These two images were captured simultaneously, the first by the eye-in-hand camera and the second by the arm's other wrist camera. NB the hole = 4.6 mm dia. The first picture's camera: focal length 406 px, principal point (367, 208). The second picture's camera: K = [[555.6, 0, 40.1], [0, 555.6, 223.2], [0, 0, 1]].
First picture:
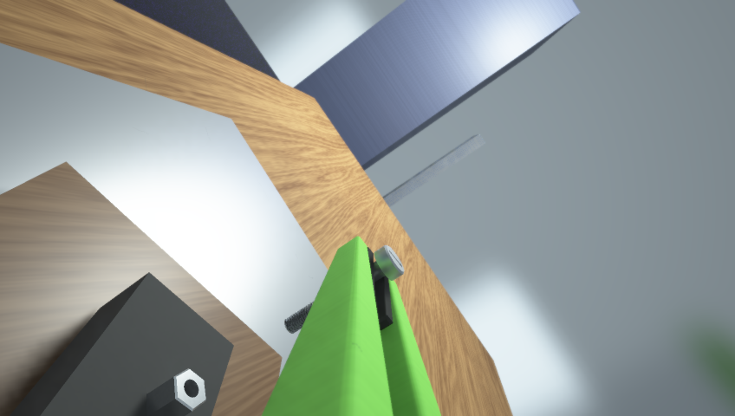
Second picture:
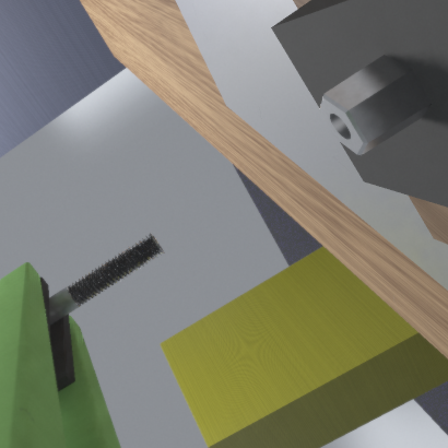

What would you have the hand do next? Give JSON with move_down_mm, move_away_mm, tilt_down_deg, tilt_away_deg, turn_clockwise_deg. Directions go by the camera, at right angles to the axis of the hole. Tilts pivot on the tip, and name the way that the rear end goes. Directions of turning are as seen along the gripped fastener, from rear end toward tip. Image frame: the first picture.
{"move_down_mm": 0.0, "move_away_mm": 0.1, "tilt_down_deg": 0, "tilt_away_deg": 0, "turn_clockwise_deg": 0}
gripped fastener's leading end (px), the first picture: (289, 326)
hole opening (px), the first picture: (191, 388)
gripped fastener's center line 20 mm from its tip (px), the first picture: (357, 282)
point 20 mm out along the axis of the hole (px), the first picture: (252, 349)
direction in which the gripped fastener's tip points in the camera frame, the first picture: [-0.81, 0.55, 0.19]
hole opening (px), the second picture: (340, 126)
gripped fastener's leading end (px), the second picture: (157, 242)
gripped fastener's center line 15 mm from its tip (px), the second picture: (79, 292)
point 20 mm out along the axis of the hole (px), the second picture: (221, 202)
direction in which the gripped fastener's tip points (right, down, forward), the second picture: [0.81, -0.55, -0.18]
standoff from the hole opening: 31 mm
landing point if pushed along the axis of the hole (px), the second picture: (340, 126)
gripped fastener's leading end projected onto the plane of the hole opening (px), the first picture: (191, 388)
